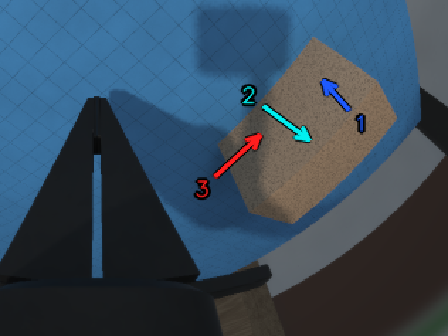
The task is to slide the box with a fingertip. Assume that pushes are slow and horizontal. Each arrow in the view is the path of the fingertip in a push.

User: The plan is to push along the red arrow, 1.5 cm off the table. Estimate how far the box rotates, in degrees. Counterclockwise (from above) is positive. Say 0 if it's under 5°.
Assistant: -9
